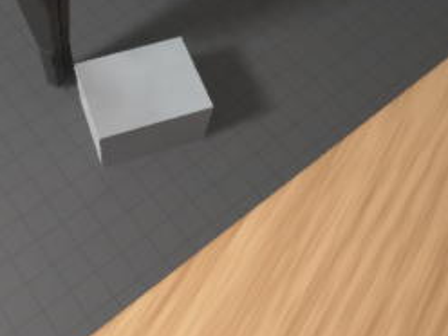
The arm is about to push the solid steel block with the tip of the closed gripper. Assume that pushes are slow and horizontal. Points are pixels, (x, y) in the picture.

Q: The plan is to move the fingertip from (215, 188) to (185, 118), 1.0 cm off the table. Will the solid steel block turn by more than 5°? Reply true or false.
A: true
